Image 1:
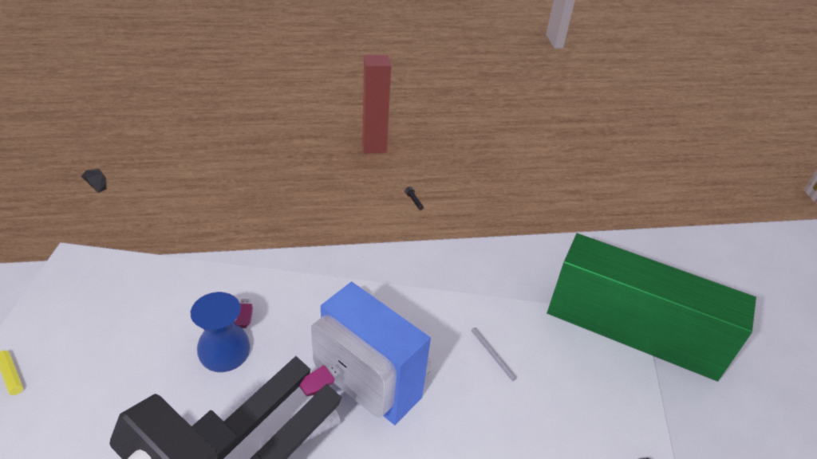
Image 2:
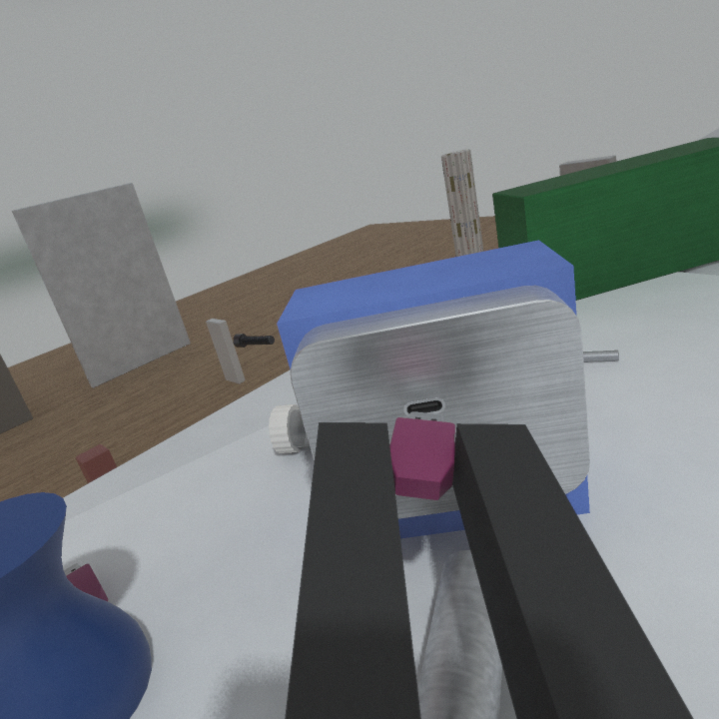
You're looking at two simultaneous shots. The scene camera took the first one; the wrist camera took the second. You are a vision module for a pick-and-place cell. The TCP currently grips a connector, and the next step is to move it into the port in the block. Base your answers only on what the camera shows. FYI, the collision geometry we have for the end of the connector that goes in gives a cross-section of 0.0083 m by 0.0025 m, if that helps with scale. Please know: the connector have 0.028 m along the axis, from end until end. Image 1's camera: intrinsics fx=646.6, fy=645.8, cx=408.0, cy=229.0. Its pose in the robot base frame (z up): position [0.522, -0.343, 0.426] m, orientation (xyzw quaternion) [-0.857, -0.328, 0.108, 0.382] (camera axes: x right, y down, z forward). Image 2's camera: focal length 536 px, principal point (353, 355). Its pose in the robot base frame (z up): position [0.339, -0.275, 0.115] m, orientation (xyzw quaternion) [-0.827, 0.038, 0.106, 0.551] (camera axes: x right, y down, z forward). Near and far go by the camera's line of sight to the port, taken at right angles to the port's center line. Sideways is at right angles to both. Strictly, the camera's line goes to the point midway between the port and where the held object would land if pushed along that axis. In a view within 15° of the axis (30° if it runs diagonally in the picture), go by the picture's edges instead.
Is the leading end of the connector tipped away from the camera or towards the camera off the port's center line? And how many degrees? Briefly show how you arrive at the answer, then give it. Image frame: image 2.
If it were straight, the connector would be seen about 30° from end-on
It's seen about 28° from end-on
Its tail end leans 30 - 28 = 2° towards the camera, so its leading end points away from the camera
Answer: 2 degrees away
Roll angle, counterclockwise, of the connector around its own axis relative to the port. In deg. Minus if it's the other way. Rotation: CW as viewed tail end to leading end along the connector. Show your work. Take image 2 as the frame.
Across its leading end, its midline runs from (409, 415) to (443, 418)
Matched to the port, that would run from (409, 418) to (443, 415)
So it's rolled about 13° clockwise
Answer: -13
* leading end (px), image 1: (337, 368)
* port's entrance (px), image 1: (342, 363)
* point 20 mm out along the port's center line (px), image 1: (321, 382)
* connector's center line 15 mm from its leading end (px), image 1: (319, 379)
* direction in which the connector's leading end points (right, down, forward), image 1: [0.73, -0.40, 0.55]
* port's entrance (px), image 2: (424, 407)
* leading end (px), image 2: (426, 417)
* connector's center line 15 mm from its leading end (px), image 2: (422, 450)
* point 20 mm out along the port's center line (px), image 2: (430, 453)
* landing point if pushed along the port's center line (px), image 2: (425, 406)
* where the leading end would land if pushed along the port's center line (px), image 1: (342, 363)
